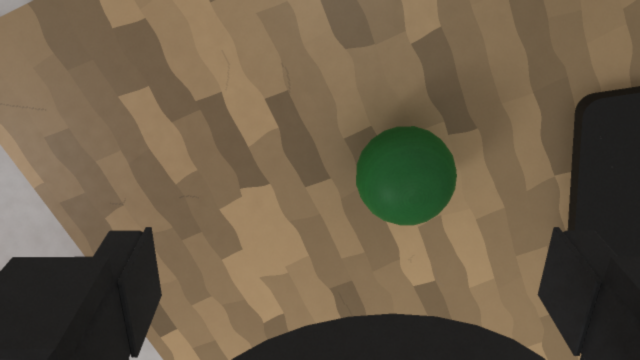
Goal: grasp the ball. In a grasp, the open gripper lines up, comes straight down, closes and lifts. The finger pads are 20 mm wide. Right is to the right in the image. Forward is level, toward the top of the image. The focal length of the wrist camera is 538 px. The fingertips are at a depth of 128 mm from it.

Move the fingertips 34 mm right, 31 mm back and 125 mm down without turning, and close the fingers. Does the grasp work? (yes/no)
yes

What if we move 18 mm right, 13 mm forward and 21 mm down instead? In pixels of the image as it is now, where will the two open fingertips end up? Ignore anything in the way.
[240, 171] and [590, 172]

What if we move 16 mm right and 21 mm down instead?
[235, 216] and [573, 217]

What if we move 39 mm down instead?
[190, 186] and [494, 187]

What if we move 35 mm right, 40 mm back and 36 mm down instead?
[309, 299] and [586, 298]

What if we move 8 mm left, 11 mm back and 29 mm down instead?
[159, 233] and [471, 233]

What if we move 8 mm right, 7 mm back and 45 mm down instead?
[222, 197] and [511, 197]

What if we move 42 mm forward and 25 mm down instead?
[160, 56] and [537, 59]
